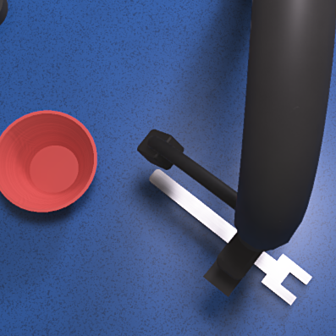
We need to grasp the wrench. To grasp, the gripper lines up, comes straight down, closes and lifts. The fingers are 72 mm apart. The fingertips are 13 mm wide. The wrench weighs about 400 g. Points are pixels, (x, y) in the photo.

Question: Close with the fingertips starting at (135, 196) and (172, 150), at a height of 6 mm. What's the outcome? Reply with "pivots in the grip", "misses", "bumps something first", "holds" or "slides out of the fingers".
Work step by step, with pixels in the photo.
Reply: Way in: clear.
The fingers overlap it by 5 mm from their tips.
Width at the pads: 17 mm
Once gripped, the pads press on it head-on.
Weight: about 400 g
Center of mass: (232, 237), 119 mm horizontally from the middle of where it's gripped
That's more twist than the pads can resist.
Answer: pivots in the grip
